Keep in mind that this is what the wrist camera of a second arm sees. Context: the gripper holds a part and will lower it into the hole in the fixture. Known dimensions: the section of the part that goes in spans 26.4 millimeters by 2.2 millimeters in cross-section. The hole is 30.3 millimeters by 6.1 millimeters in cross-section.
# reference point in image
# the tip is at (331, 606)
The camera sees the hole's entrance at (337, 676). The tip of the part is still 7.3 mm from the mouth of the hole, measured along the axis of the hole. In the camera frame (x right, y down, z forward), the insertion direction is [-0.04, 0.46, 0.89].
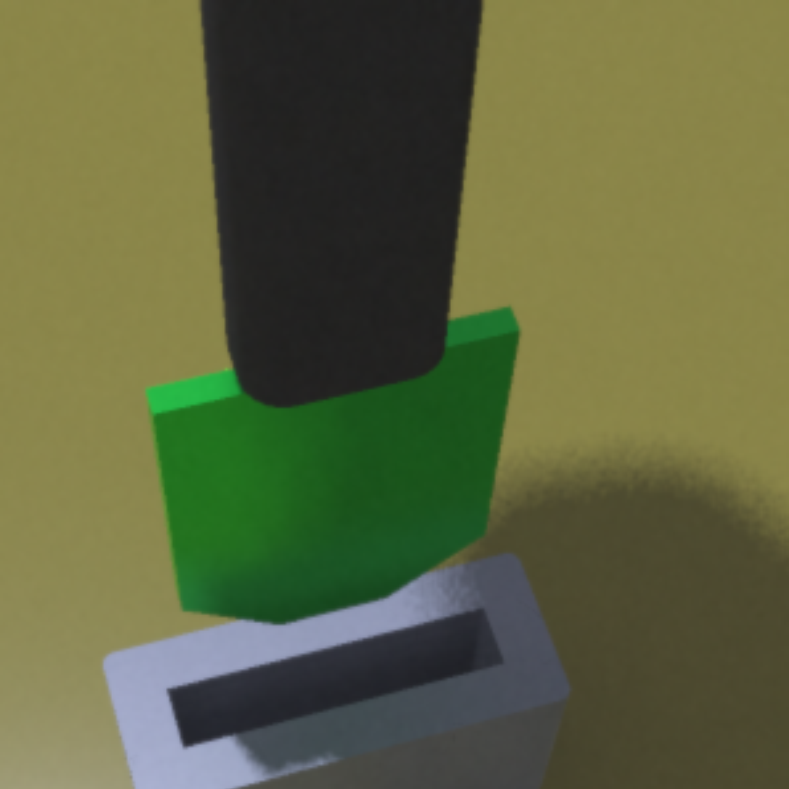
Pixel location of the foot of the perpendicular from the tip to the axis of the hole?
(338, 639)

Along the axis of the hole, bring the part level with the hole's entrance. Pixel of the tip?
(331, 644)

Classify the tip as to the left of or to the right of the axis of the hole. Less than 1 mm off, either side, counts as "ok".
ok

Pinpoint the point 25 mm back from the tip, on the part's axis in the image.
(334, 447)

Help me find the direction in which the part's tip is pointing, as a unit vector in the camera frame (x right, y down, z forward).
[-0.04, 0.46, 0.89]

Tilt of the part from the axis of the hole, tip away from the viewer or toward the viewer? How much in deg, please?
0°

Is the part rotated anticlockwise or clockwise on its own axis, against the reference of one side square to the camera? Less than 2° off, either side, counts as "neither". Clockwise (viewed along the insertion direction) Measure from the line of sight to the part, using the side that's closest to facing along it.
Anticlockwise

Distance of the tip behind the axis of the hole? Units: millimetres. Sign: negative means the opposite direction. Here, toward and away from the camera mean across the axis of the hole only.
3.2

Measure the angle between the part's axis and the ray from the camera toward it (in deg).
28°

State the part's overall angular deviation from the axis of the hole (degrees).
0°
